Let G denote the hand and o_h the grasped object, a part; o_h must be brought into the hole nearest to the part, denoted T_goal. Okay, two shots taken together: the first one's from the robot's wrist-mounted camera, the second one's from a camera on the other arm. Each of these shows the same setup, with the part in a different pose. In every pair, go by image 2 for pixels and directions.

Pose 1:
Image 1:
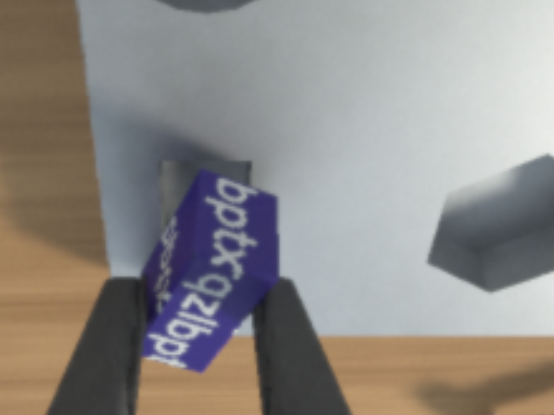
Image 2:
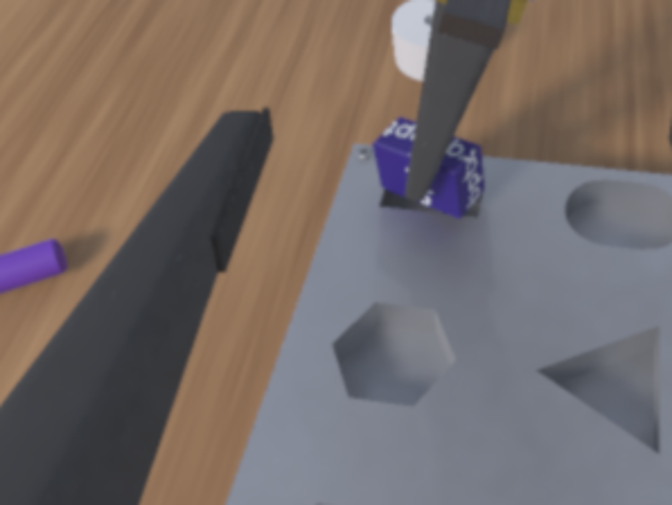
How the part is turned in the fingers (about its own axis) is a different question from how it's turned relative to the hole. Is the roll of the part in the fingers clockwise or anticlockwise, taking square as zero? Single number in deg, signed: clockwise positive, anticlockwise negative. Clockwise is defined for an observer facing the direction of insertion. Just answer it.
+23
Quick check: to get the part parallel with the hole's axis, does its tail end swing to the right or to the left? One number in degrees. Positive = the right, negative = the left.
+3

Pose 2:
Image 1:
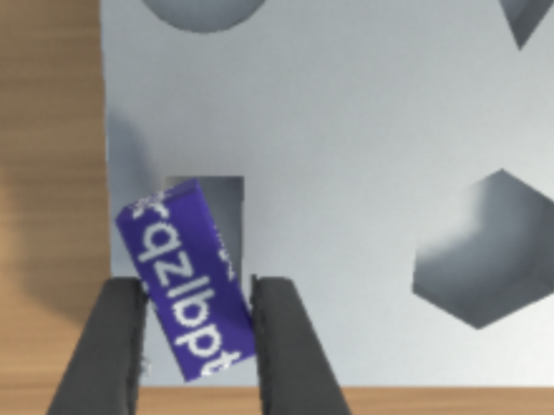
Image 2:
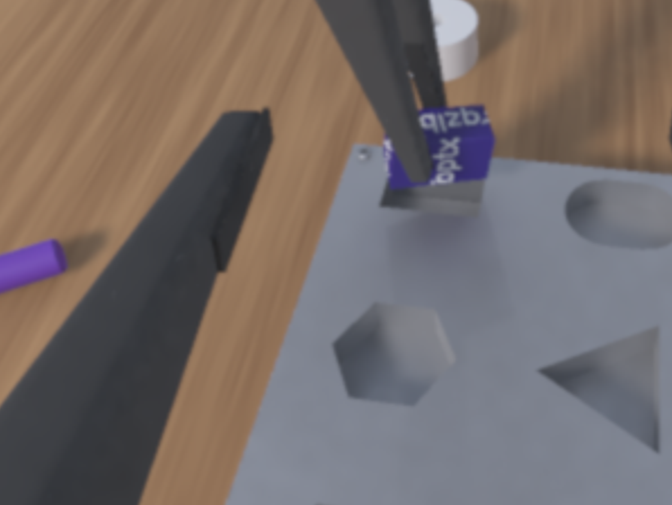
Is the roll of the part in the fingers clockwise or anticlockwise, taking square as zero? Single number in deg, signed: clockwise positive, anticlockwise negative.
-22
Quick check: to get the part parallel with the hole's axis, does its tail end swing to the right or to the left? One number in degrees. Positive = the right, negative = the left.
-8

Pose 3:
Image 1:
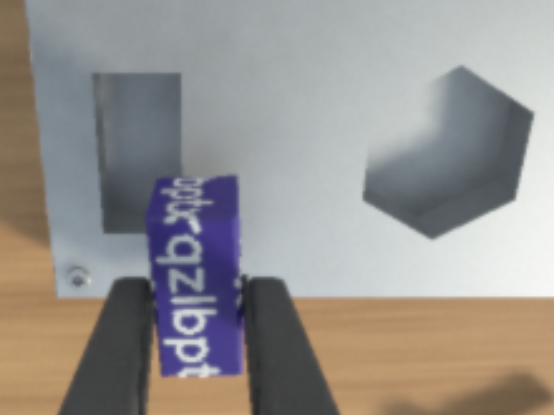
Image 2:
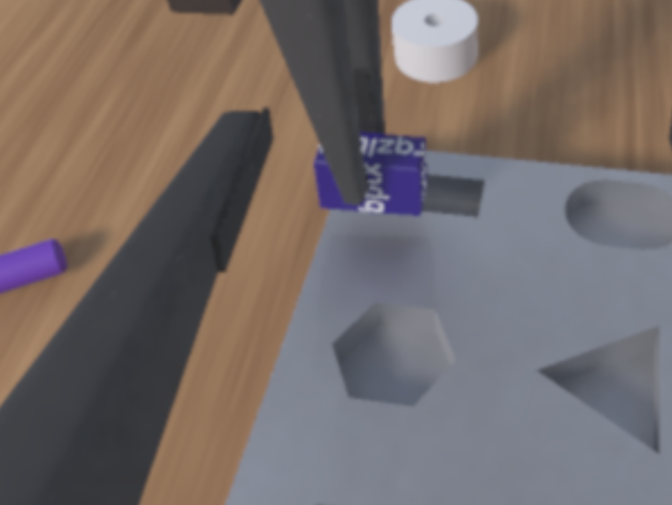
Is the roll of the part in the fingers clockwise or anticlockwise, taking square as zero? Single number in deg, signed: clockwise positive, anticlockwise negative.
-3
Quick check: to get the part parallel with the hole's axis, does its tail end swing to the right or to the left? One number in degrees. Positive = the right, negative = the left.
-2

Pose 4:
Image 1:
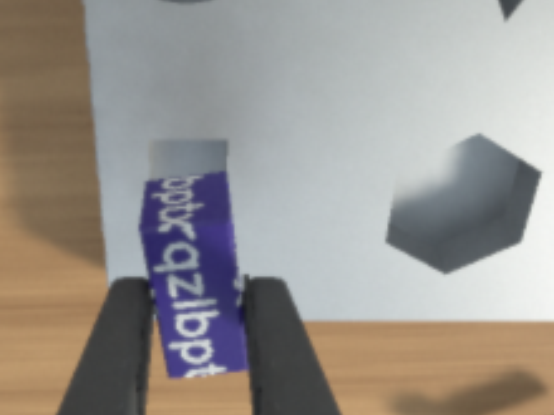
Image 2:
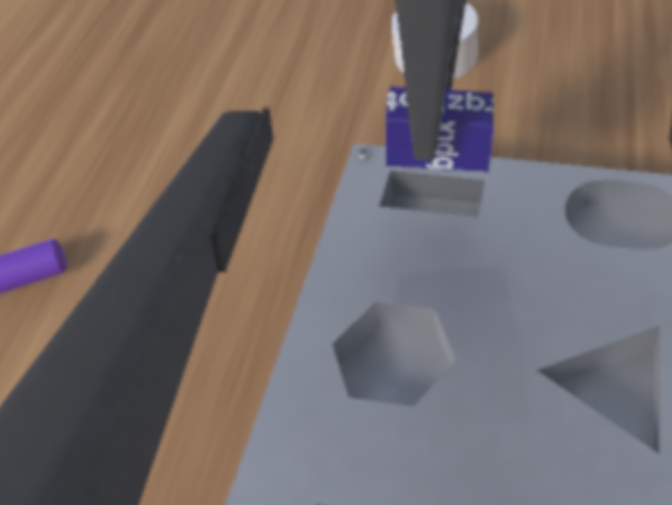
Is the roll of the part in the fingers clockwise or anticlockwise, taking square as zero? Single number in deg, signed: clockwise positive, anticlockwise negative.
-8
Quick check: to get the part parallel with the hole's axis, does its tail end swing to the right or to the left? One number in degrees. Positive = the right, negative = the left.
-4
